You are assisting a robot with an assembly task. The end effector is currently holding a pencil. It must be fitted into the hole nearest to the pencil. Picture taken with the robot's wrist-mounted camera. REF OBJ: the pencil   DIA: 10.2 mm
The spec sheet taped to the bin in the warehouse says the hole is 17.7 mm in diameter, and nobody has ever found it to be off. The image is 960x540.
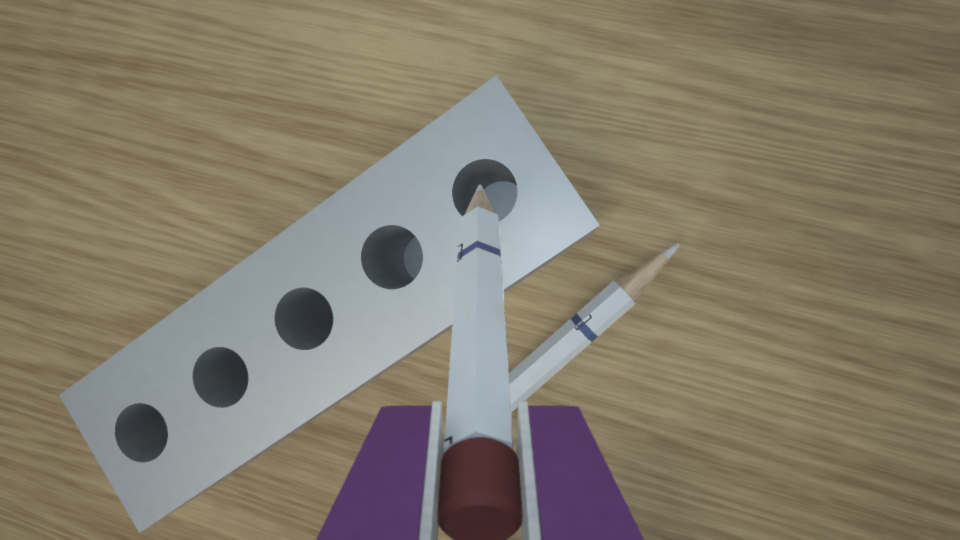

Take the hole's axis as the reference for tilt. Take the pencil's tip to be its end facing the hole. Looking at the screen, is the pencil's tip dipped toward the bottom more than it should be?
No
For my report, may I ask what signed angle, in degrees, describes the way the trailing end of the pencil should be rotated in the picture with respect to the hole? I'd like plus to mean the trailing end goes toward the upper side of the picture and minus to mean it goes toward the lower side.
+31.3°
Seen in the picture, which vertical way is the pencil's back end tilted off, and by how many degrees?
Down, 31.3°
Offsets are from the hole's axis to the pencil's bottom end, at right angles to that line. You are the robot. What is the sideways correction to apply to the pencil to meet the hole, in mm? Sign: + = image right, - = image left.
+1.2 mm
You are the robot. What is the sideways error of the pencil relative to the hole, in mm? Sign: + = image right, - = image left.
-1.2 mm
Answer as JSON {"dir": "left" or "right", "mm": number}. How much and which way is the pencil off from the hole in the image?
{"dir": "left", "mm": 1.2}
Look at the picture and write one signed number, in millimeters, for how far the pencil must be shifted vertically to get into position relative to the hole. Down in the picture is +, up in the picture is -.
+1.5 mm
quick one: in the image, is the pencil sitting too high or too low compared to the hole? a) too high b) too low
a
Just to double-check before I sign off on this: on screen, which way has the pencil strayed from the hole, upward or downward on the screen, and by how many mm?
Upward, 1.5 mm
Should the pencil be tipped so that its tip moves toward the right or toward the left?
Its tip should move toward the right.
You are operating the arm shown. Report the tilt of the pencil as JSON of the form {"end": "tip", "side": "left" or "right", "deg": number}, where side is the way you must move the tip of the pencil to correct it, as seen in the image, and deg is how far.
{"end": "tip", "side": "right", "deg": 7.6}
